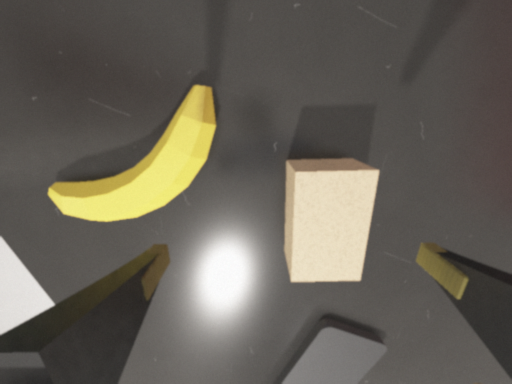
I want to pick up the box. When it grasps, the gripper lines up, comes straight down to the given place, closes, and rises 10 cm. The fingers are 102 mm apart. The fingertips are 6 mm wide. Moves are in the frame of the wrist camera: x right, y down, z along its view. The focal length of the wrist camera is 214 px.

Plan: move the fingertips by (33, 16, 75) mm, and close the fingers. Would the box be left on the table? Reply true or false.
false

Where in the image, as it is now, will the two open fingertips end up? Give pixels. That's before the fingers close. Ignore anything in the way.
(253, 246) and (387, 245)
